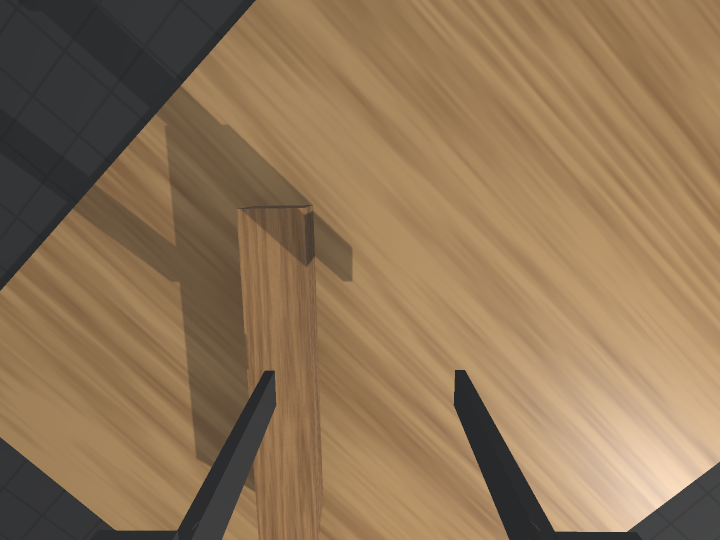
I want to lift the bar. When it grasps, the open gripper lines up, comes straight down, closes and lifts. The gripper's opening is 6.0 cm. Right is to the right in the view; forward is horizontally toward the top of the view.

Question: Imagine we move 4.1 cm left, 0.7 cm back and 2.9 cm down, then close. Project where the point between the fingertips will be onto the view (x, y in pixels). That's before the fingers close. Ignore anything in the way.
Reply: (263, 370)

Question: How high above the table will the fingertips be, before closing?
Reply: 0.5 cm

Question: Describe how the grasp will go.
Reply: It's held firmly, and lifts cleanly.
